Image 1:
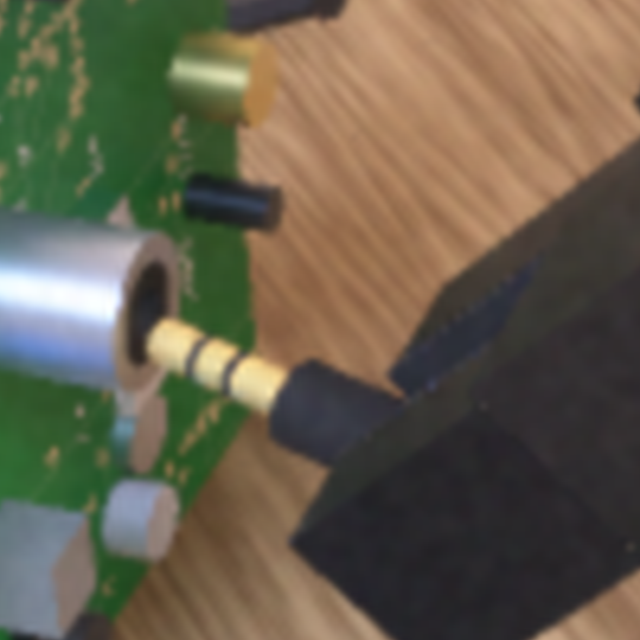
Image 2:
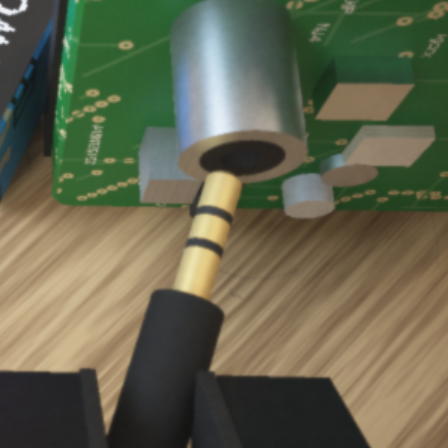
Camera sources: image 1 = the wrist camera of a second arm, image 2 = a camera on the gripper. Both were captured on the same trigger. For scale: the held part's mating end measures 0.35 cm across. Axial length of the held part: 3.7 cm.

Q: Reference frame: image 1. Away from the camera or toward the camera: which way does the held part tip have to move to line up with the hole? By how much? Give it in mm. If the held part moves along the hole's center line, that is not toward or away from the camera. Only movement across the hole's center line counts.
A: Away, 0.5 mm
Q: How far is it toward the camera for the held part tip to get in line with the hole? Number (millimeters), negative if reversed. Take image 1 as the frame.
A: -0.5
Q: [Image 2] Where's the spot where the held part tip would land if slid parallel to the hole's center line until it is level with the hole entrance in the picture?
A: (224, 162)
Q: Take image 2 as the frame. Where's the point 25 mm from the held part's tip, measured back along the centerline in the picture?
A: (154, 417)
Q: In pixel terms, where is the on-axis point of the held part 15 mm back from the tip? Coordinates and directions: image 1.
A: (309, 408)
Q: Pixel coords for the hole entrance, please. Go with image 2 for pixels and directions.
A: (241, 158)
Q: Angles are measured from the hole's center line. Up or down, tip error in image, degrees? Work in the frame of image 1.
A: Up 12°
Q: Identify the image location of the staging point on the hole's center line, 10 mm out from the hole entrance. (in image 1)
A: (269, 335)
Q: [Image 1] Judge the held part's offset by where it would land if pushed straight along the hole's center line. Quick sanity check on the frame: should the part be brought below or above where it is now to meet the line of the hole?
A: Above
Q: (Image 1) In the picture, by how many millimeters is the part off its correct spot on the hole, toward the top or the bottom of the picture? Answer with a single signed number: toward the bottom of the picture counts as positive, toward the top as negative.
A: +1.7 mm
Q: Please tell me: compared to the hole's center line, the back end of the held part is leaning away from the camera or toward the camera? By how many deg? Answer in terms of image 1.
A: Toward, 15°
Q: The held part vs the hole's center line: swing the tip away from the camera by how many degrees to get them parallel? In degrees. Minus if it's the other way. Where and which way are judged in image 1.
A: -15
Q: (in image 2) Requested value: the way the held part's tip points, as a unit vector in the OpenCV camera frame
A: [0.35, -0.86, 0.38]
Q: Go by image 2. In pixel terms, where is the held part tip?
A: (225, 177)
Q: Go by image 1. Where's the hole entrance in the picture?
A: (147, 313)
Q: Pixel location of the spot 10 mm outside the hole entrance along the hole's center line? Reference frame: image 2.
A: (250, 254)
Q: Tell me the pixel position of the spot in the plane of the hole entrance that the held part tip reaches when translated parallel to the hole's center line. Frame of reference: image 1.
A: (140, 335)
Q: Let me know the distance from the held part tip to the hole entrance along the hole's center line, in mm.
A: 1.6 mm
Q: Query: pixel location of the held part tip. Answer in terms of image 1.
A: (159, 338)
